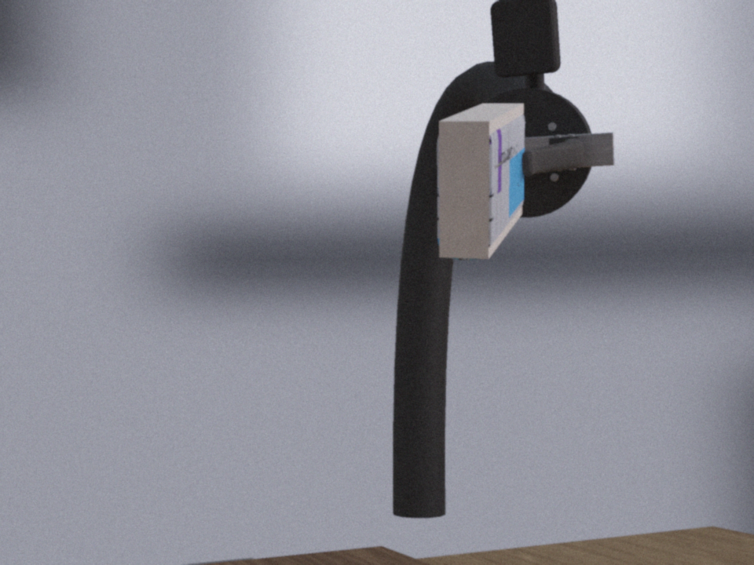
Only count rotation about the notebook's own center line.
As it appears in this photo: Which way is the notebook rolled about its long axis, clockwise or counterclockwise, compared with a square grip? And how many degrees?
4.0 deg clockwise
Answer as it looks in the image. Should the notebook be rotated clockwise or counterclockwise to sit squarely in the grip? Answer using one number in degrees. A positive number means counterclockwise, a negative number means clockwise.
+4.0
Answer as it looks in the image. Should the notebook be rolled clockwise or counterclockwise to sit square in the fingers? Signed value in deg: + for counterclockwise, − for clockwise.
+4.0
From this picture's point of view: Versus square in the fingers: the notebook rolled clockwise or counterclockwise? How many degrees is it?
4.0 deg clockwise
